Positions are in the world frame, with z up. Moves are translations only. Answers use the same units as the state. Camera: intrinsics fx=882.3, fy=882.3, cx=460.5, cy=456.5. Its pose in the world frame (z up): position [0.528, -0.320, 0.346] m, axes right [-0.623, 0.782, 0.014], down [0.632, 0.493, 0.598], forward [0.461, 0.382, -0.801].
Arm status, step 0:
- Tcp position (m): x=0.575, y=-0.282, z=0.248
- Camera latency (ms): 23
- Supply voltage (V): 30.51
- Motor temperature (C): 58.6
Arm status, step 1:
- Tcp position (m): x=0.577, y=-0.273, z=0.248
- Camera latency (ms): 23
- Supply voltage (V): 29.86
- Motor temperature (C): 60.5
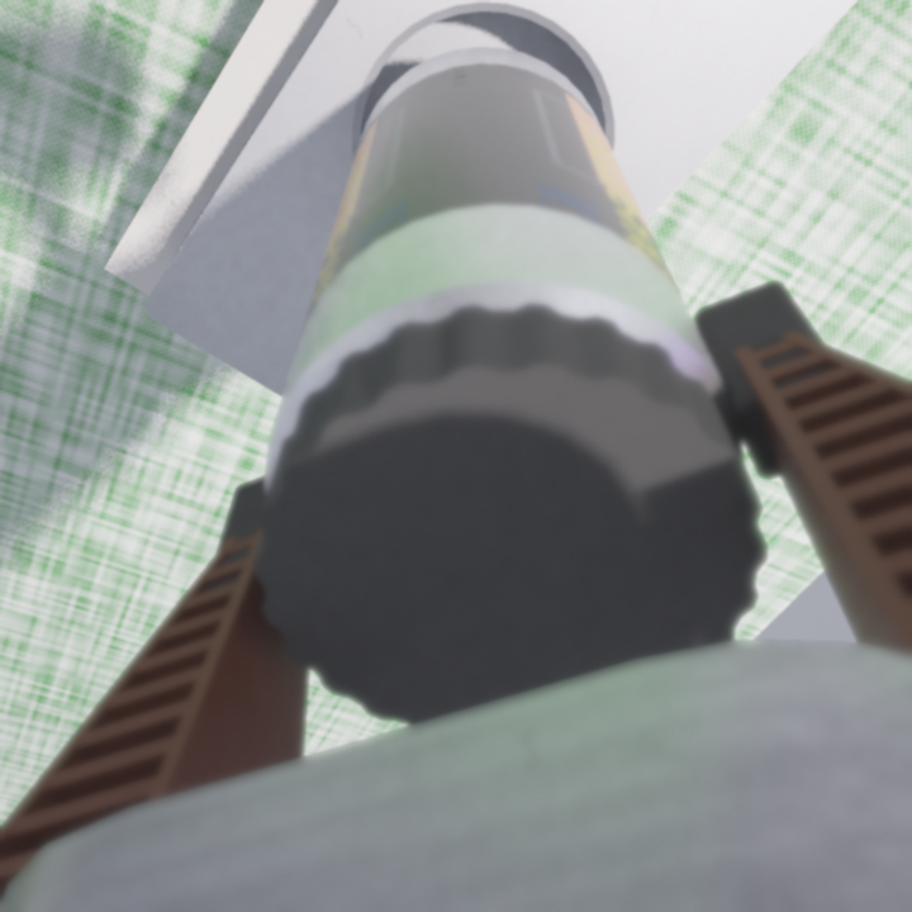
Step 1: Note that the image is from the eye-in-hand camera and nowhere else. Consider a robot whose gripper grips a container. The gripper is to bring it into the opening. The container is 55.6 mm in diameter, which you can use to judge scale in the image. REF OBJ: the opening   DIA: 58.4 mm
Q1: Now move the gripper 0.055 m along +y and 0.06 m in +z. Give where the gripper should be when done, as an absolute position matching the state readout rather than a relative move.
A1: x=0.577, y=-0.218, z=0.308
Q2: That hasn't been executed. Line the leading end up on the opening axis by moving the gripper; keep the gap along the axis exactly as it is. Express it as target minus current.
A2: x=-0.002, y=0.000, z=0.000
